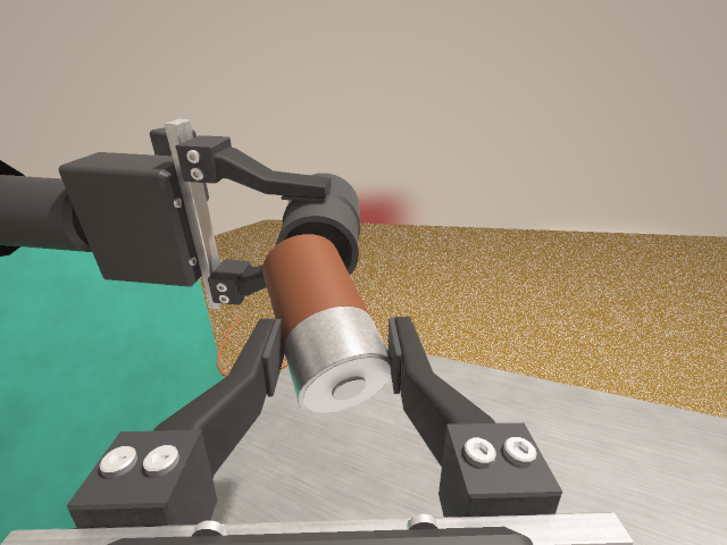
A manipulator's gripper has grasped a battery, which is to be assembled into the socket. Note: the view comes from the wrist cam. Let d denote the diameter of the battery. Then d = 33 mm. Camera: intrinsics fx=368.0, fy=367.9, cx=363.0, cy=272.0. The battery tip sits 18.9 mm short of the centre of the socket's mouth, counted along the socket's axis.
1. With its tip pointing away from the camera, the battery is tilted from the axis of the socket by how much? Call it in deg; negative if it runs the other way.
-8
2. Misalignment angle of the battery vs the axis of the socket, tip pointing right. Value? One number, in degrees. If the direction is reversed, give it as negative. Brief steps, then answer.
Tip at (301, 264)
50 mm back along its center line: (337, 358)
If it were straight, that would be at (283, 345)
The difference has a component of 56.9 px right
At about 3.05 px/mm, that's 56.9 / 3.05 = 18.7 mm
Its rear end leans asin(18.7 / 50) = 22° that way, so its tip points left
Answer: -22
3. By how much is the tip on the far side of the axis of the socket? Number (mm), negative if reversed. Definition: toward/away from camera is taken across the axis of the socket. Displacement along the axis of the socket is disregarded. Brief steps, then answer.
Tip at (301, 264), socket at (317, 254)
Gap along the axis ≈ 18.9 mm
Pushed straight in, it lands at (306, 244)
Its miss has a component of 7.4 px toward the camera
Scale that way ≈ 1.83 px/mm
Offset = 7.4 / 1.83 = 4.0 mm
Answer: -4.0
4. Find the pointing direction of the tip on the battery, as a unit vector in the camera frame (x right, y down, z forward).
[-0.36, -0.66, 0.66]
